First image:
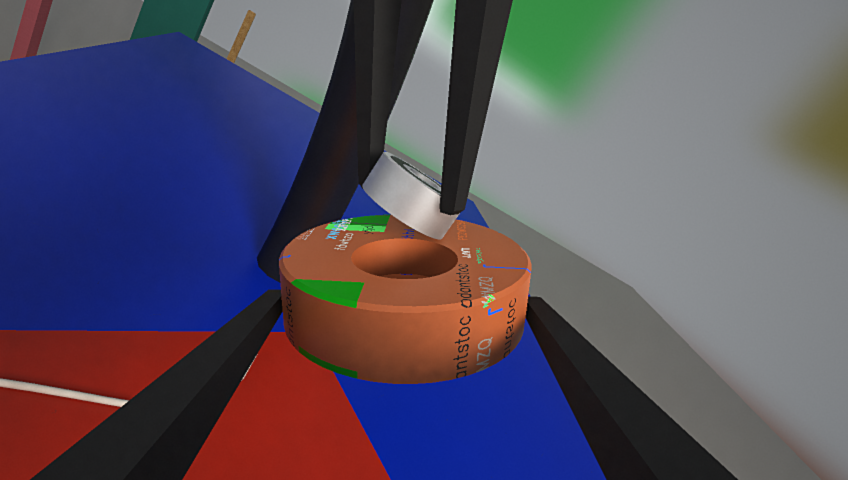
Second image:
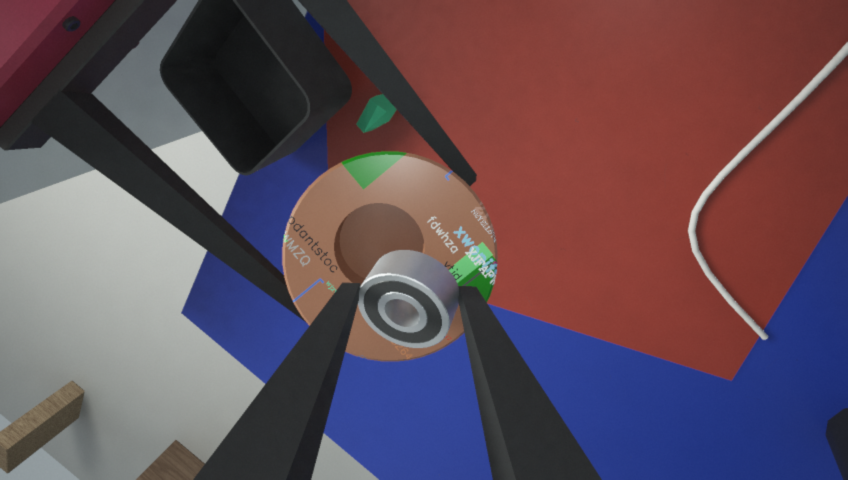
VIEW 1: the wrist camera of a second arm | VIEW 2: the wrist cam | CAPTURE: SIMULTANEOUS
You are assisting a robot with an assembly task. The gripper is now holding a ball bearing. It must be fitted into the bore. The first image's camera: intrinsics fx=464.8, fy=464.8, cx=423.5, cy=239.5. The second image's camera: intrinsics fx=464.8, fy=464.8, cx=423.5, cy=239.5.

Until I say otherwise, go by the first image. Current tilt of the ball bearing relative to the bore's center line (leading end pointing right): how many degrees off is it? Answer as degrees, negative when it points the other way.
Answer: -32.0

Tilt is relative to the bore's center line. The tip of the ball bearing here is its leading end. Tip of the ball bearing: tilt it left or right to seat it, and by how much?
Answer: Right by 32.0°

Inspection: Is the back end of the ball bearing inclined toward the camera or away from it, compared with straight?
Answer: The back end is inclined 4.5° away from the camera.

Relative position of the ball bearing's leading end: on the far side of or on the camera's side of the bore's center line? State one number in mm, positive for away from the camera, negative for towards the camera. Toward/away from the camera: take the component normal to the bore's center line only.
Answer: 17.6

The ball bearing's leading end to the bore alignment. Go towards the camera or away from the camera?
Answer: Towards

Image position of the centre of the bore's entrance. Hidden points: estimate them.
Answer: (404, 256)

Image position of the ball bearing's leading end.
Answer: (403, 211)

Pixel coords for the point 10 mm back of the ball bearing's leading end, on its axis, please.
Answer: (419, 186)

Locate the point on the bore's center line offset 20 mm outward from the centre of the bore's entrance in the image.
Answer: (406, 192)

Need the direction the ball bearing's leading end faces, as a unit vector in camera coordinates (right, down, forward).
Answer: [-0.56, 0.80, 0.20]

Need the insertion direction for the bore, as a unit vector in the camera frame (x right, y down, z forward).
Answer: [-0.03, 0.94, 0.34]

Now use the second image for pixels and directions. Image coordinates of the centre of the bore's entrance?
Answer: (379, 248)

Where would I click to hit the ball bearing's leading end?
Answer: (415, 287)

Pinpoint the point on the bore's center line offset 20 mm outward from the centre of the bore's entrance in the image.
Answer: (374, 260)

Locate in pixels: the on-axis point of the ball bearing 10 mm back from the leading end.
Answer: (405, 307)

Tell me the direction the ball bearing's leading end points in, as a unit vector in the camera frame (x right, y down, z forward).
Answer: [0.32, -0.56, 0.77]

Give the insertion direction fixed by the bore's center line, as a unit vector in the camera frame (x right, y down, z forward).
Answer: [-0.02, -0.17, 0.98]

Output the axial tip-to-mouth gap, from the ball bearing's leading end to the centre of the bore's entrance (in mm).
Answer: 9.1 mm

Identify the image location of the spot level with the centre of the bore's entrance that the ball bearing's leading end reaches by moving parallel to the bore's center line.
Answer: (415, 280)

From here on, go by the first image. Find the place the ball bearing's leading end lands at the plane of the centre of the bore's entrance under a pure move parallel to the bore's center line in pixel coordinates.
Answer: (402, 236)

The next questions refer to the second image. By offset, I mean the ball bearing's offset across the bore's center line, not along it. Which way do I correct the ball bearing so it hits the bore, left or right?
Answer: left
